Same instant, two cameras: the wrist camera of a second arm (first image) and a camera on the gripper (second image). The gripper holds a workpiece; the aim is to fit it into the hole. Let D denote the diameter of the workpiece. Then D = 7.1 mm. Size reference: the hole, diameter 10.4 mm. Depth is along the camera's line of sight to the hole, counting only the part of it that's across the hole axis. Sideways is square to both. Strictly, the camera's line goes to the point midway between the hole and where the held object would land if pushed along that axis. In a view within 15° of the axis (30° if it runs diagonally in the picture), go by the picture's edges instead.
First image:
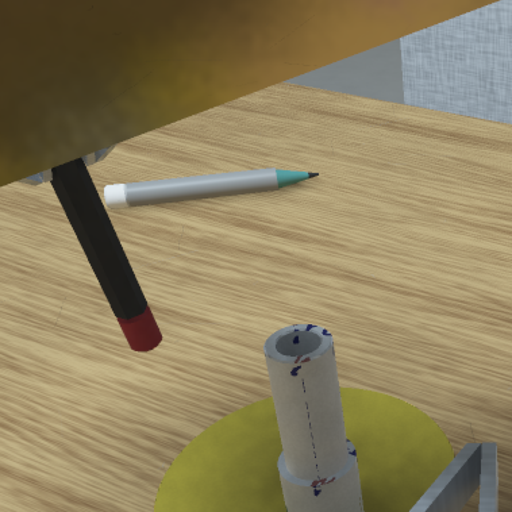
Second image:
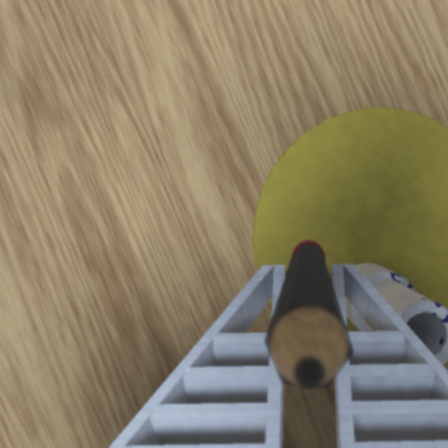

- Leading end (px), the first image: (148, 344)
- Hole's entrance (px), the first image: (298, 342)
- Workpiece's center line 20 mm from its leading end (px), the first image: (114, 273)
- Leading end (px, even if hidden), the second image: (308, 255)
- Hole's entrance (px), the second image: (425, 336)
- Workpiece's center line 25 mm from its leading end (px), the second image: (308, 266)
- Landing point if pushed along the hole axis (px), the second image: (307, 254)
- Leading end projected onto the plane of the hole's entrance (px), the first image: (150, 352)
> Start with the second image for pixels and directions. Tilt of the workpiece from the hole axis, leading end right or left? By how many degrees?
7° right
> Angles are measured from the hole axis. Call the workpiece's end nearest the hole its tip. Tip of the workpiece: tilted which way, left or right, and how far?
7° to the right
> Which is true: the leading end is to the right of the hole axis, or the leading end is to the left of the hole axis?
Left
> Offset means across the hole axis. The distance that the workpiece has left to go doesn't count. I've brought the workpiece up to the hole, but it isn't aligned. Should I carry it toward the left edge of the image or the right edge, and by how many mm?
The right edge, 27 mm
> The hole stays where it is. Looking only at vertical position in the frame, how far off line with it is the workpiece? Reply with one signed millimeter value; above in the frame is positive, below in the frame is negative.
+19 mm
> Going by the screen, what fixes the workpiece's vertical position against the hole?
Bring it lower
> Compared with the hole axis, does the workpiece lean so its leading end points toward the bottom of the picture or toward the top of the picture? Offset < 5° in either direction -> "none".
none
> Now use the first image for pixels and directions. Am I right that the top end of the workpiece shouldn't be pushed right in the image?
No
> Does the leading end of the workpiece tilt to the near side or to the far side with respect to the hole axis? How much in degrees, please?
1° to the far side
